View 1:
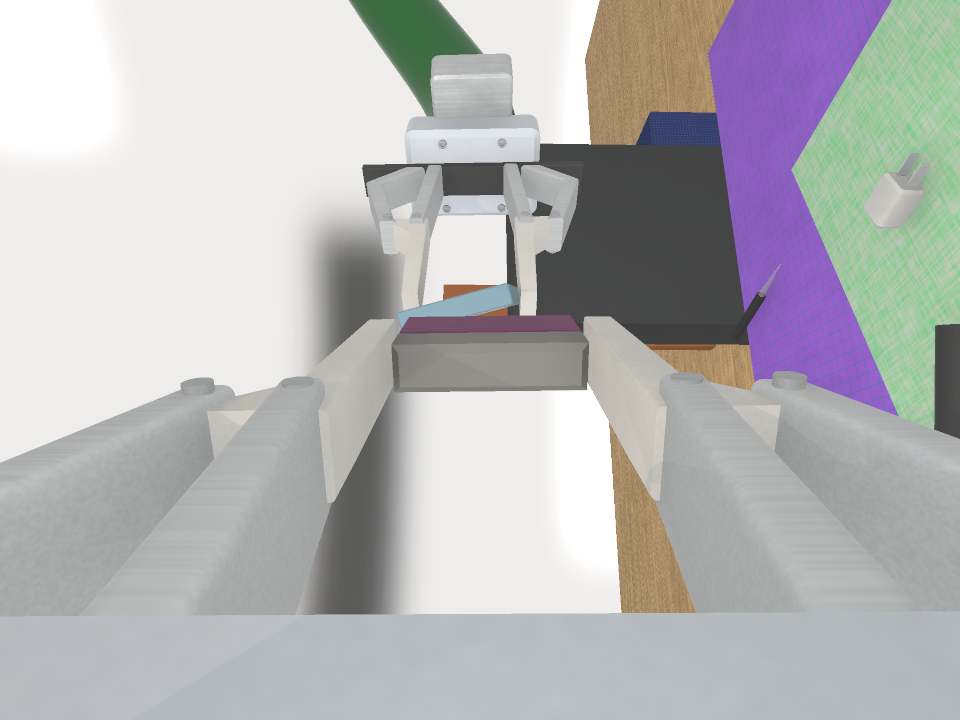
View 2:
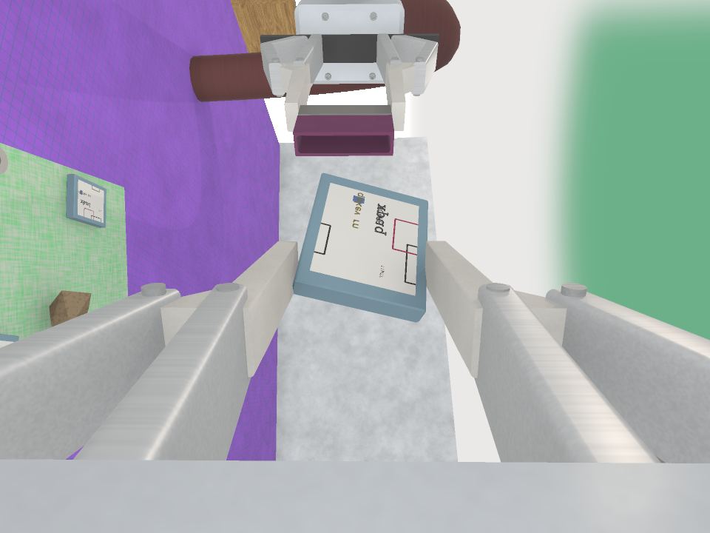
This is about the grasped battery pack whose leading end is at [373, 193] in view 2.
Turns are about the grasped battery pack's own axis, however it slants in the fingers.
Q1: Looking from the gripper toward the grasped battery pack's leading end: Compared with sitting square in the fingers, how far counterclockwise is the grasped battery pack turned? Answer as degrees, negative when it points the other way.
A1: -14
